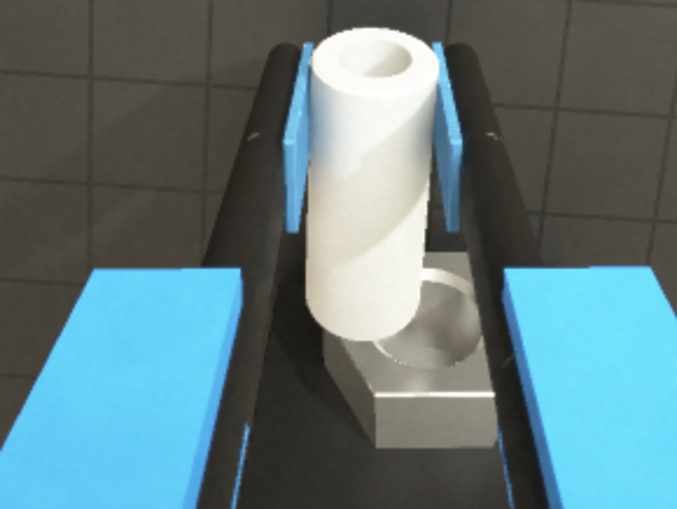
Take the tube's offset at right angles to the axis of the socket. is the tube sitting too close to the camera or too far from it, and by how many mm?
too close to the camera, 4.8 mm

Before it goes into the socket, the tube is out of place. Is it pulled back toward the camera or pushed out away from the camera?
Pulled back

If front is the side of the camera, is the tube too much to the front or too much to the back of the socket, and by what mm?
Too much to the front, 4.8 mm.

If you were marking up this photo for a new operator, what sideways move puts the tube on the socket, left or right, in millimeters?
Right, 15.1 mm

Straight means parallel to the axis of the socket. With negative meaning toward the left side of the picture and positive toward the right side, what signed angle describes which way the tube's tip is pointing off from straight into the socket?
-4°

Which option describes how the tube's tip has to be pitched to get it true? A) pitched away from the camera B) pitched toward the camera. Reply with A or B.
B

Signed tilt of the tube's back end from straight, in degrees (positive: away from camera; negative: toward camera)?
-6°
